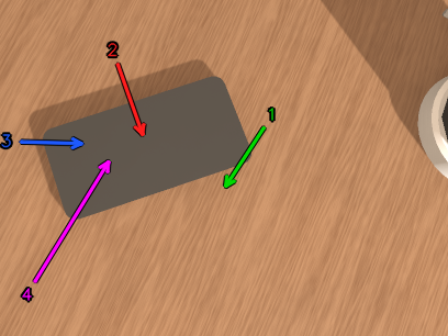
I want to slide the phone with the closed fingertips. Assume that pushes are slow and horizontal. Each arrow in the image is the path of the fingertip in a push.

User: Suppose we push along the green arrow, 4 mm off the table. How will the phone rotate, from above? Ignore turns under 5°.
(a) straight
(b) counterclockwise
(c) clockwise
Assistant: c
